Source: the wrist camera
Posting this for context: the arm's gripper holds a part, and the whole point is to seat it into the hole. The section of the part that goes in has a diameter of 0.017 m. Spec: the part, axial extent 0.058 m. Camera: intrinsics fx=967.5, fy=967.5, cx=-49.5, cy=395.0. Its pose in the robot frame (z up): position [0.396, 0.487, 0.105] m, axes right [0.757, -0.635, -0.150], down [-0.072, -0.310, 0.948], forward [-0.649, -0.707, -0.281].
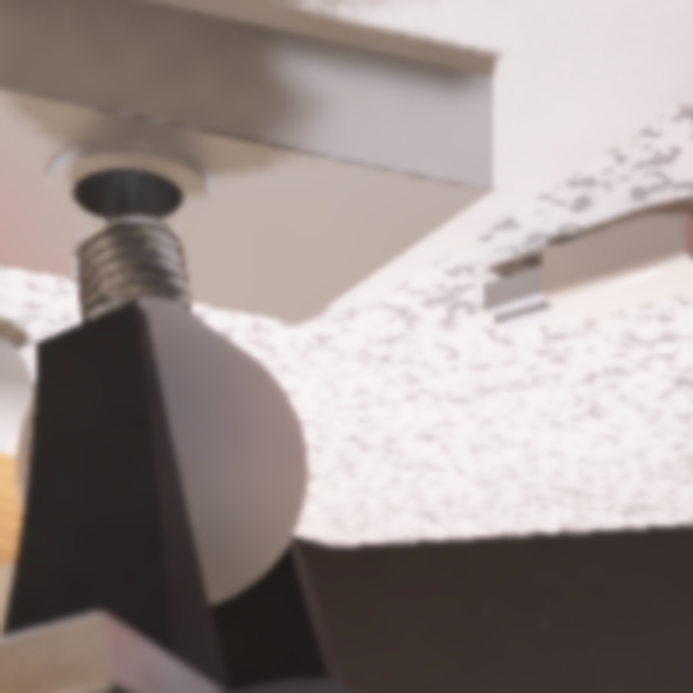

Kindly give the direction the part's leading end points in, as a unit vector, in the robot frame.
[-0.32, -0.16, -0.94]

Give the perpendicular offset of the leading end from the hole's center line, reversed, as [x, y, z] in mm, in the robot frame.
[-1.0, 0.0, 0.0]

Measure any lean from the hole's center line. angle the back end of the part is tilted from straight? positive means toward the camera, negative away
+18.0°

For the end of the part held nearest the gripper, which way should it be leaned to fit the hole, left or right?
left

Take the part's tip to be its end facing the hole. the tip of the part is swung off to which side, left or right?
left

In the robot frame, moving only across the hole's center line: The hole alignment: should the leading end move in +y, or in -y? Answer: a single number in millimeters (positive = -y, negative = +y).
0

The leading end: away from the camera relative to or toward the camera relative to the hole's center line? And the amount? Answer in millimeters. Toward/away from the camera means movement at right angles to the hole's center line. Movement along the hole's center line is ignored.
Toward, 1 mm

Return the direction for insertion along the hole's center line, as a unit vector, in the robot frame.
[0.00, 0.00, -1.00]

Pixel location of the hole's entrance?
(127, 197)

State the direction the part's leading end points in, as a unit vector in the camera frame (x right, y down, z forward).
[0.00, -0.81, 0.58]

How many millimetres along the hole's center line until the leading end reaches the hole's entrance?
10 mm

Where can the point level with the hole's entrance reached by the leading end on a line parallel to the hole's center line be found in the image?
(132, 195)
